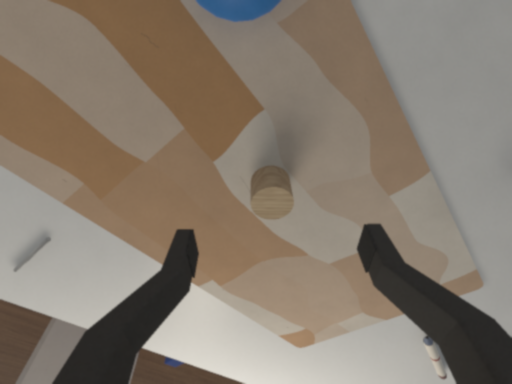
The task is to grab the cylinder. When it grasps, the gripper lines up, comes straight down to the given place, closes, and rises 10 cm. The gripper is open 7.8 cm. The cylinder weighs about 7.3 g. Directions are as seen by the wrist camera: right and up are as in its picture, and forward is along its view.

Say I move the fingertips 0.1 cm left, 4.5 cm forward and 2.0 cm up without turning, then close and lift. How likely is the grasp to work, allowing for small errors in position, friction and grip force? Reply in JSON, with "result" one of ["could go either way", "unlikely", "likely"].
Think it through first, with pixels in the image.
Open fingertips: [210, 197] and [332, 193]
Their height above the table: 1.2 cm
Way in: clear.
The fingers overlap it by 1.0 cm from their tips.
Width at the pads: 2.5 cm
Once gripped, the pads press on it head-on.
Weight: about 7.3 g
Center of mass: [271, 192], 0.1 cm horizontally from the middle of where it's gripped
The pads can hold that.
Answer: {"result": "likely"}

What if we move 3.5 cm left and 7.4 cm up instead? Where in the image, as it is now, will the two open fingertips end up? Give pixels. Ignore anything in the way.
[123, 86] and [287, 82]

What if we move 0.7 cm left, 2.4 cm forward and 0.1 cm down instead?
[193, 236] and [332, 232]

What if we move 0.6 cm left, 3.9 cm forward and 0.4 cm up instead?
[200, 224] and [327, 220]
